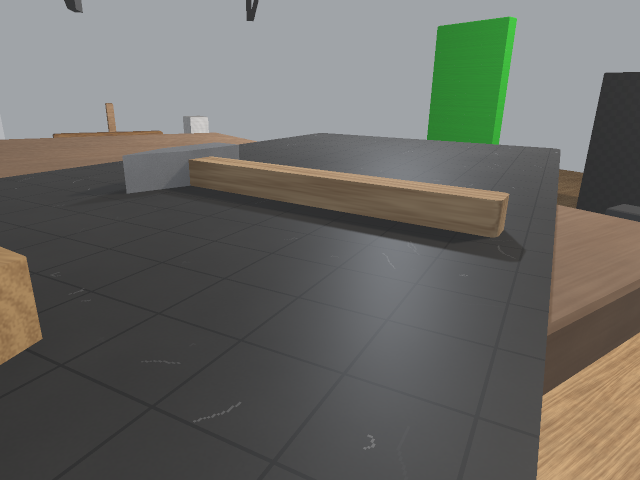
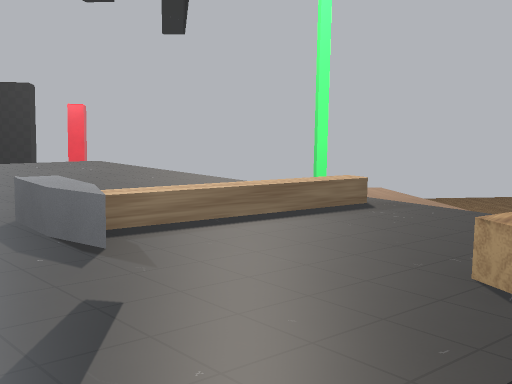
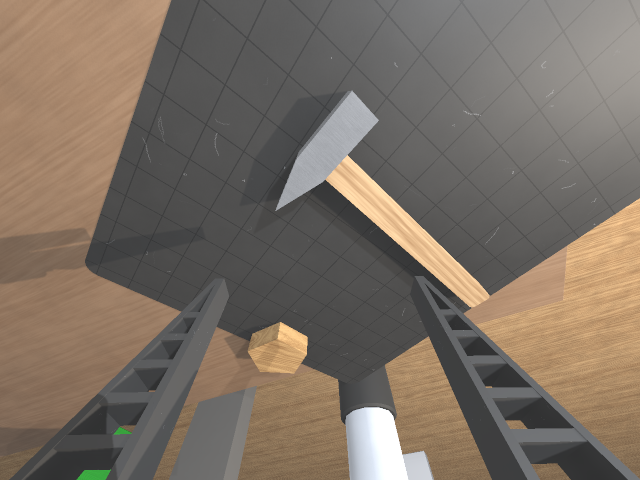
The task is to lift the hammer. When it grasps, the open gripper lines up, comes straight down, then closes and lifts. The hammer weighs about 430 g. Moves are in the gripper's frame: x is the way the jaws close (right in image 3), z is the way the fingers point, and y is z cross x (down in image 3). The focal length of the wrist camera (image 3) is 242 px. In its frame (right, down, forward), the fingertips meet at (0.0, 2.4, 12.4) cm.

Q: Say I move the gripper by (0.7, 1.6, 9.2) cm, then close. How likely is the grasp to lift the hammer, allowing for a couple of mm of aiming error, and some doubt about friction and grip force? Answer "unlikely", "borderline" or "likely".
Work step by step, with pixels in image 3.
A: Open fingertips: (272, 228) and (381, 227)
Their height above the table: 1.6 cm
Way in: a finger hits the hammer at (388, 222).
Answer: unlikely
